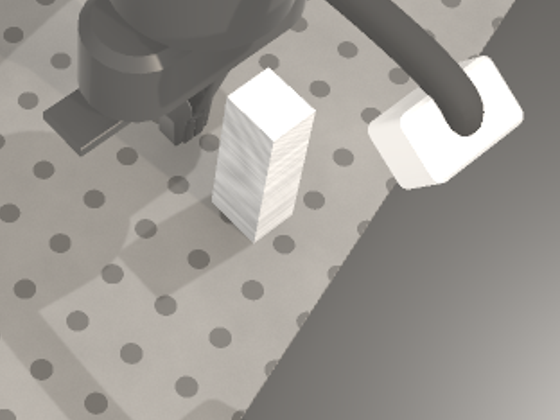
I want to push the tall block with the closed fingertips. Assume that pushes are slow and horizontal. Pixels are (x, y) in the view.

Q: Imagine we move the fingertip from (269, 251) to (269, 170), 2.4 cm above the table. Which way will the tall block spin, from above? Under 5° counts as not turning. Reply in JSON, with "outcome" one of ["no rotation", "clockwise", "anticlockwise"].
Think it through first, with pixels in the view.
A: In the view, it goes mostly up.
The center of mass is at (261, 158). Projected to the push's height, it's at (257, 177).
The push's line passes right of the center of mass.
Pushing up, right of the center of mass, turns it counterclockwise.
Answer: {"outcome": "anticlockwise"}
